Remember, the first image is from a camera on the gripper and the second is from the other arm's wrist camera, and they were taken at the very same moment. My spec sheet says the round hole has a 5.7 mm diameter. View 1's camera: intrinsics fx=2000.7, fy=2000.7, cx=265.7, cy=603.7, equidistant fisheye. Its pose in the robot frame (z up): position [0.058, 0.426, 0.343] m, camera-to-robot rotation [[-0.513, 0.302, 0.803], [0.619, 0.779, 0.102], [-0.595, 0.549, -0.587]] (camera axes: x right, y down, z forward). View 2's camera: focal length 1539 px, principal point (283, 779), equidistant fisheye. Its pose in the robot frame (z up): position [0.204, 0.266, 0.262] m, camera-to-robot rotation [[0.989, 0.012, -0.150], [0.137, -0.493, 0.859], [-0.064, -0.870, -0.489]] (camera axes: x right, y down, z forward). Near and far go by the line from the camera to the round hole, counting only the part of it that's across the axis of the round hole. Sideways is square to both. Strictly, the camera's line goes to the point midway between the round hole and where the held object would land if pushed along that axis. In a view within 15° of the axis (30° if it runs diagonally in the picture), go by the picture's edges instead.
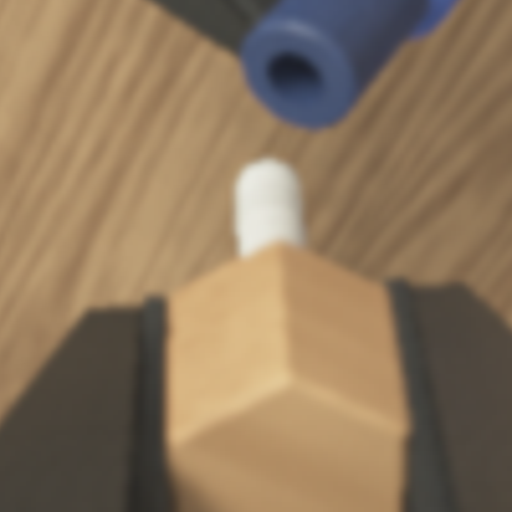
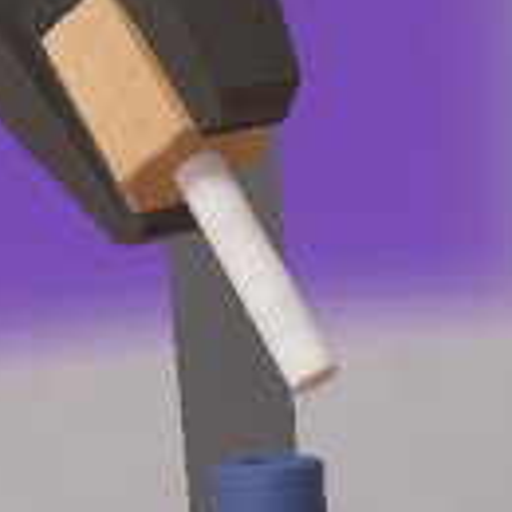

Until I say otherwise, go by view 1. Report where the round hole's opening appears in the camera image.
(295, 79)
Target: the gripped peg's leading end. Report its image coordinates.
(268, 188)
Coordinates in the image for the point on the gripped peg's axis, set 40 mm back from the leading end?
(285, 433)
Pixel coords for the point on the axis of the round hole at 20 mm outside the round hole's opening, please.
(187, 207)
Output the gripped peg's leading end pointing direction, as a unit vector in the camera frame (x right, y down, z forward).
[-0.03, -0.61, 0.79]
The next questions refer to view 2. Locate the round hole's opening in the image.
(267, 460)
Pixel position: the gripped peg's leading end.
(316, 380)
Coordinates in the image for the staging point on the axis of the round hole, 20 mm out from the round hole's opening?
(257, 259)
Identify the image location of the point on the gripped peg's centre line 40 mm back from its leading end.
(143, 73)
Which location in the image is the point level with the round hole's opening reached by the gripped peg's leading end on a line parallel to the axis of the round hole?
(320, 454)
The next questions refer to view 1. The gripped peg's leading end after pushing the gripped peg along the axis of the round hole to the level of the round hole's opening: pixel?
(306, 141)
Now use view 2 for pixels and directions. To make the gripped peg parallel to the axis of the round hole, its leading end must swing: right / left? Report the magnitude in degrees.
left, 25°
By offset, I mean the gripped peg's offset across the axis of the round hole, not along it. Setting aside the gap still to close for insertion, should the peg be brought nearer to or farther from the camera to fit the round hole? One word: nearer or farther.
nearer
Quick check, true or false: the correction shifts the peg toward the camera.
True
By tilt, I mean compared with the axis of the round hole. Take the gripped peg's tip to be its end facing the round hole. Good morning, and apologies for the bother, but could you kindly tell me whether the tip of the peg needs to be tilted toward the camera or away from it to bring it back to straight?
Away
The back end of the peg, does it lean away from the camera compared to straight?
Yes
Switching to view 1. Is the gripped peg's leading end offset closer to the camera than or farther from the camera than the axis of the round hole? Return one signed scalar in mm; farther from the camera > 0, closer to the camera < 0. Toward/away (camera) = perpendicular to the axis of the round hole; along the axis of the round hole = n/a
+5
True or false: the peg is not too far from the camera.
False
